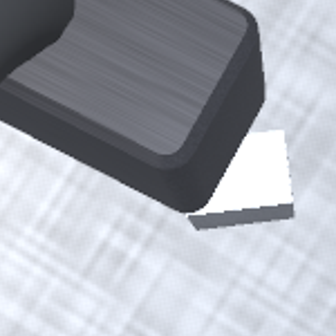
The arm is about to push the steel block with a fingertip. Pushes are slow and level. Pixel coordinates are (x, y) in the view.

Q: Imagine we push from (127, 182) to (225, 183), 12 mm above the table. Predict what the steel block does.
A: It slides along with almost no turn.
